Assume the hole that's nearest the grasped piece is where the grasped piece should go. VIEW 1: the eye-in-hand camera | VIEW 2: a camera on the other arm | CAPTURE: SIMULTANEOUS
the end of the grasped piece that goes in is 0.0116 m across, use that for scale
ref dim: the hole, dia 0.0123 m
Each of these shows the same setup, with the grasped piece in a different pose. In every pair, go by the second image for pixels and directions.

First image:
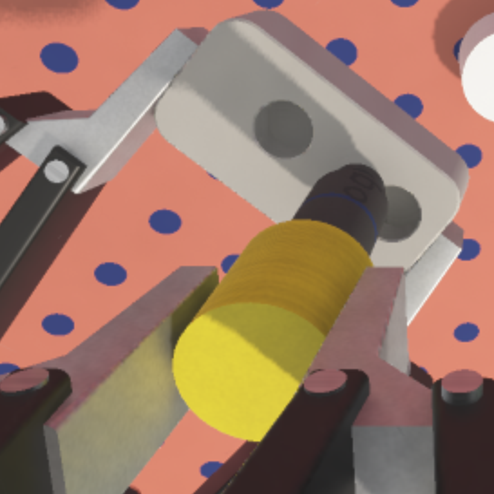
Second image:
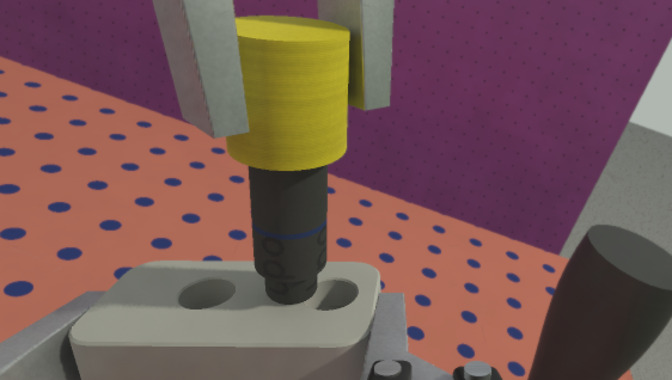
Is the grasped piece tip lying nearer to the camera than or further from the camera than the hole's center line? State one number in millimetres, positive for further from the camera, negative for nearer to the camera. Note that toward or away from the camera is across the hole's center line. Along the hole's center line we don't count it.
+2.7
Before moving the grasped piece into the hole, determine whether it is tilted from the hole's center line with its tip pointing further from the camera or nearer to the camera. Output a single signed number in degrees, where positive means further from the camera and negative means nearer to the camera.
+5

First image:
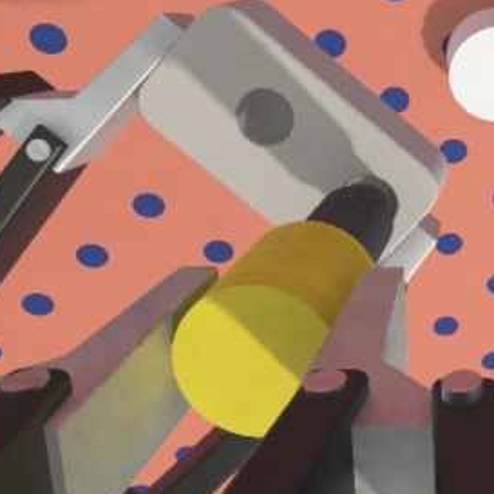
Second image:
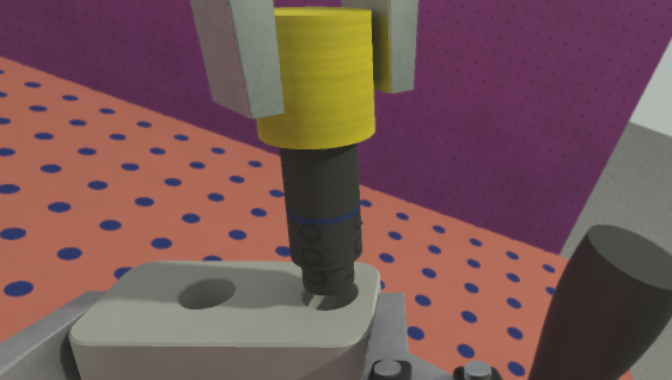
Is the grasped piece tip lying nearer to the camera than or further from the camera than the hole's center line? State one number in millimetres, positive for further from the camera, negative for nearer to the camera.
0.0
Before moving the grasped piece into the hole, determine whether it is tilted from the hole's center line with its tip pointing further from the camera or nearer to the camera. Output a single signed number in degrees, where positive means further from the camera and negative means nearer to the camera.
0
